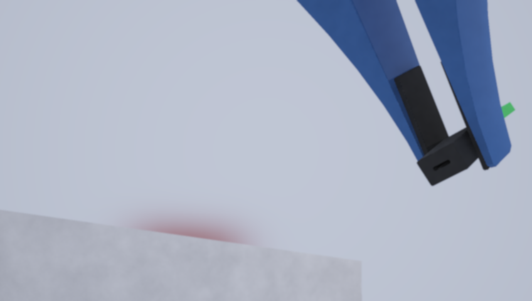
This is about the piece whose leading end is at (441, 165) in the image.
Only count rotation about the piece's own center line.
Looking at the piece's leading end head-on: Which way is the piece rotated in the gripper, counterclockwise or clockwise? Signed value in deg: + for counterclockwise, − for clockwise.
12
